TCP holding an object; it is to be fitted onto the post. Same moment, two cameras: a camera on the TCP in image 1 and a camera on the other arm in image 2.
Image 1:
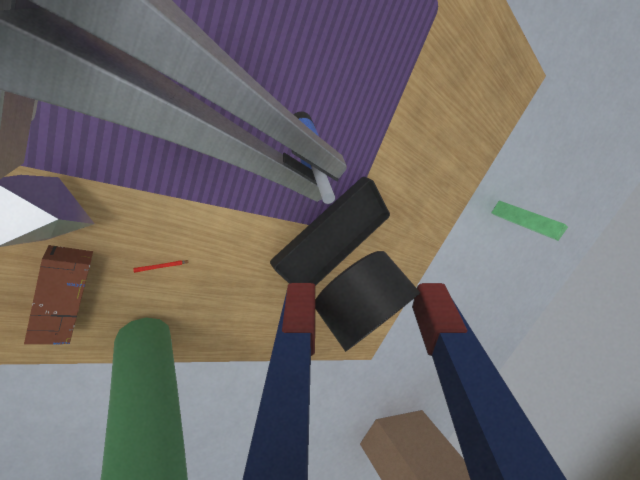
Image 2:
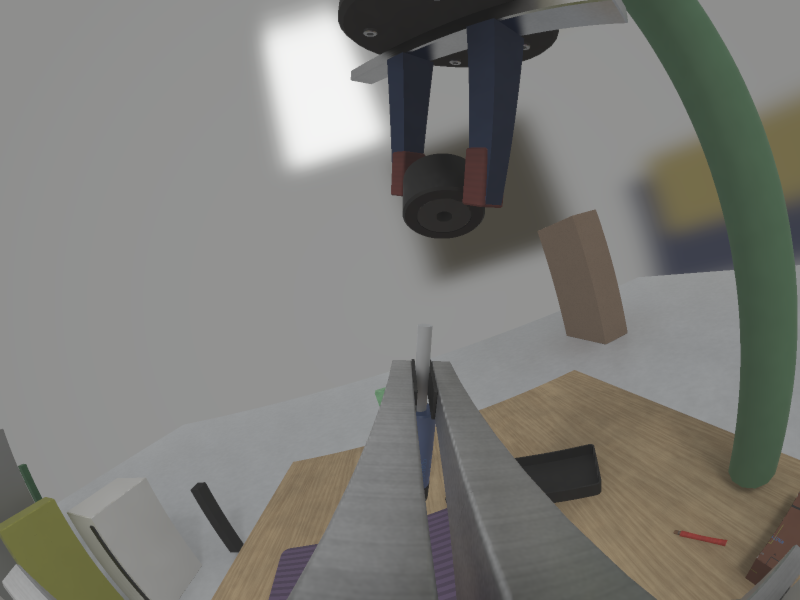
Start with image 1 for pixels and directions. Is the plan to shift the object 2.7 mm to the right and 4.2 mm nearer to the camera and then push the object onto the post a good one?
Not yet. Swing the object's rear end 19 degrees to the left and 26 degrees nearer to the camera, pivoting on its leading end. Then make that move, and slide it straight on.
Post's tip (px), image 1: (328, 198)
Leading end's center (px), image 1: (348, 278)
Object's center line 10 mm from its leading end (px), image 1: (369, 305)
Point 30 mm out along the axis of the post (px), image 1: (349, 253)
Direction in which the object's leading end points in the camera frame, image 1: [-0.58, -0.74, 0.35]
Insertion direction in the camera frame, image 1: [-0.19, -0.67, 0.72]
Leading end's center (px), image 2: (444, 216)
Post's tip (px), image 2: (425, 325)
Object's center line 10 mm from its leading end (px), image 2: (442, 194)
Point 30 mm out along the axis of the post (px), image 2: (429, 232)
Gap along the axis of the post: 35.7 mm
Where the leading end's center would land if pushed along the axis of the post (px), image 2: (438, 324)
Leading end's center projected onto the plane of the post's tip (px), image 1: (325, 208)
